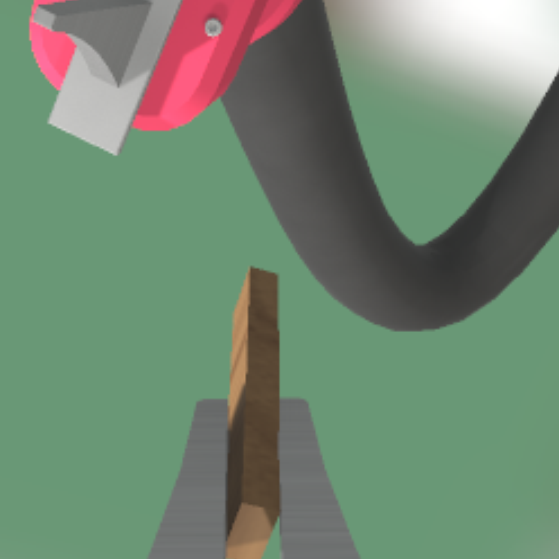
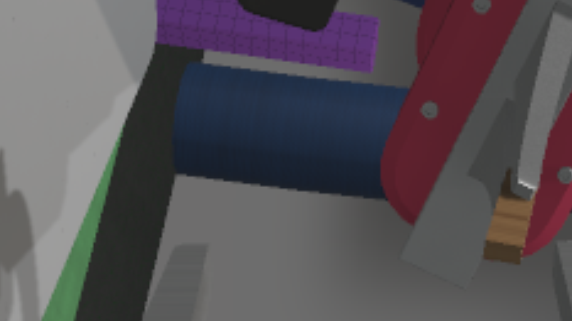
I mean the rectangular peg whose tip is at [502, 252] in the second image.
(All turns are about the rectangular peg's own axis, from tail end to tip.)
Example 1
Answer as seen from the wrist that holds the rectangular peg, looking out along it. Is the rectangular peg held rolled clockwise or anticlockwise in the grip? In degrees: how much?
17 deg clockwise

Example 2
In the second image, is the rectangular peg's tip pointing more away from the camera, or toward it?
toward

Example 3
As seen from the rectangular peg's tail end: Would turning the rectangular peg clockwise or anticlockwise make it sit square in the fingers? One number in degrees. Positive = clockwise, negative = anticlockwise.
-17

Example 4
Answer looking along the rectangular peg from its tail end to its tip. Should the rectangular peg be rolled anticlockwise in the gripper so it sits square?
yes
